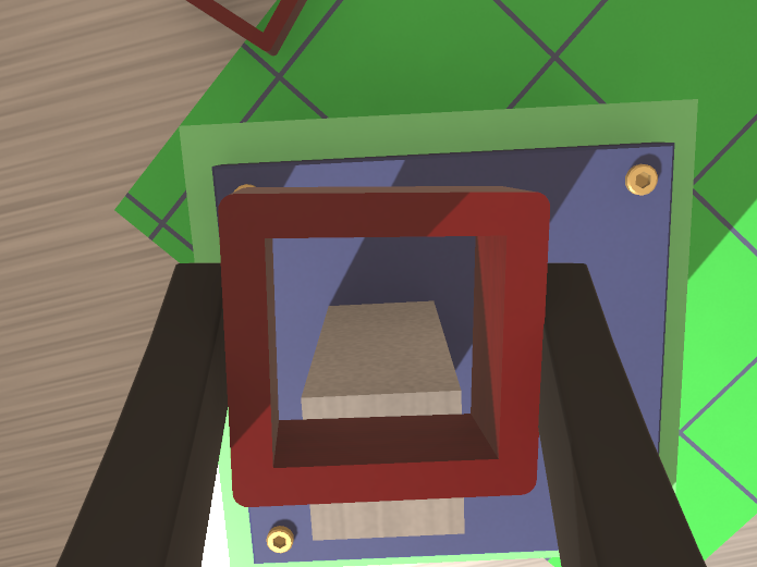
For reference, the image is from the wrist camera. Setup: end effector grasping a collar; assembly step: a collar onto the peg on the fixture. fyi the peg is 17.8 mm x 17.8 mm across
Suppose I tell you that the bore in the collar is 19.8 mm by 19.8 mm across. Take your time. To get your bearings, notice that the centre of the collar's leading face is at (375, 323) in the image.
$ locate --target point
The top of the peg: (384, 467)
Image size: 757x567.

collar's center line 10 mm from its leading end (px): (385, 349)
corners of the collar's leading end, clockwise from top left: (232, 187), (512, 185), (502, 444), (244, 454)
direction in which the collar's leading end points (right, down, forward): [-0.09, -0.22, 0.97]
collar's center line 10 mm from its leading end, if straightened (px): (374, 352)
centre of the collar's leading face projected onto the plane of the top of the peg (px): (376, 309)
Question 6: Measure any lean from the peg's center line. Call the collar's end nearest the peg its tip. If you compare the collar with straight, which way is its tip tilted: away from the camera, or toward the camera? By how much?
Away from the camera, 2 degrees
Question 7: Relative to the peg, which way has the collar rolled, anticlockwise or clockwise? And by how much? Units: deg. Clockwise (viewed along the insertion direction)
clockwise, 3°
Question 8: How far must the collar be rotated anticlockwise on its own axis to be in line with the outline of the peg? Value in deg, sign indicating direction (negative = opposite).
3
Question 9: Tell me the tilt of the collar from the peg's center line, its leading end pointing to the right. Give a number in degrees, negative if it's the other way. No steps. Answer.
-5
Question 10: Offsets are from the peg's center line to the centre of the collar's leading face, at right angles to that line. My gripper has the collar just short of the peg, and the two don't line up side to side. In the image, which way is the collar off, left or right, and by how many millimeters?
Left, 1.0 mm
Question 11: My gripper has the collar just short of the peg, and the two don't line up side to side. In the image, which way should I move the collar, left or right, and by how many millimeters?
Right, 1.0 mm
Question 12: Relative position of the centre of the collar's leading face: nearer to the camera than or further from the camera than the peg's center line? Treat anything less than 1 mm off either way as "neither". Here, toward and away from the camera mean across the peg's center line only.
nearer
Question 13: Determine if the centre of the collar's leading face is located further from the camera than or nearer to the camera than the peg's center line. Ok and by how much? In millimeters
nearer, 18.5 mm
